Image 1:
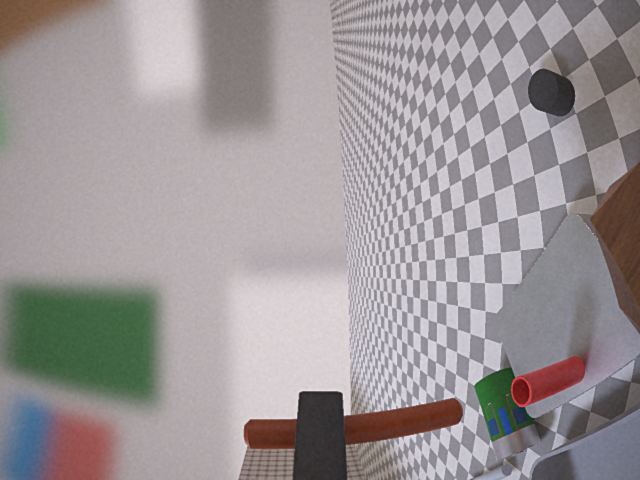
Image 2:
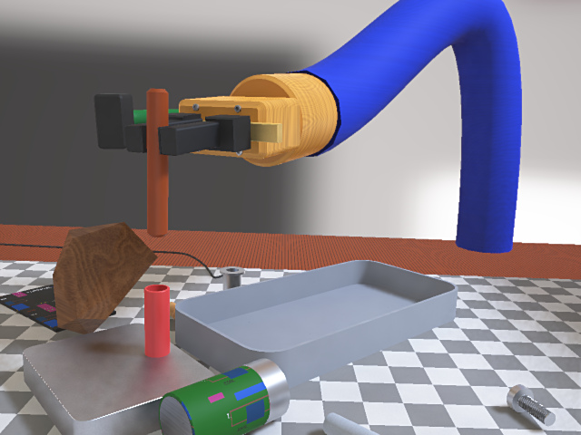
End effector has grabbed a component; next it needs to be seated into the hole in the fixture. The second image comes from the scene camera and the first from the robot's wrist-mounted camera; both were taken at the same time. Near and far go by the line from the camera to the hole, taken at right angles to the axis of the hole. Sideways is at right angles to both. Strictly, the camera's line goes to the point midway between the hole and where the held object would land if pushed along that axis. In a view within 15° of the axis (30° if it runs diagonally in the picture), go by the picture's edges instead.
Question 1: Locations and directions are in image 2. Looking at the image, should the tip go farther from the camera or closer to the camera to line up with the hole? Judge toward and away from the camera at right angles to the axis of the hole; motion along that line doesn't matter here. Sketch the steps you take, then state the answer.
Image 2: tip at (157, 235), hole at (156, 288)
Image 1: tip at (458, 410), hole at (520, 391)
Let g be the gap along the axis, d the offset away from image 2's camera, and s the offset to the right in image 2
s ≈ 0.6 mm
In image 2 it looks 30.7 mm out along the axis: 0.95 g + 0.31 d = 30.7
In image 1 it looks 27.1 mm out along the axis: 0.77 g - 0.61 d + 0.19 s = 27.1
Solving: g = 33.1 mm, d = -2.4 mm
Final answer: Farther
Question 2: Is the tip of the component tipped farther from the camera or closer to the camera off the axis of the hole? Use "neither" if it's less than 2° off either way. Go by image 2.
neither
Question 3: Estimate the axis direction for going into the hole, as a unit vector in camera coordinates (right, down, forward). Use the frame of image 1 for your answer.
[1.00, -0.03, 0.08]
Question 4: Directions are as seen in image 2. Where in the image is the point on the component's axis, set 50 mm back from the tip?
(157, 151)
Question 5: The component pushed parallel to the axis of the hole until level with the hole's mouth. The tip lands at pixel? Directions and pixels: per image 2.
(158, 289)
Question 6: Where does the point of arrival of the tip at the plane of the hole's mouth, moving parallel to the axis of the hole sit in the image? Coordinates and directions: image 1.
(517, 392)
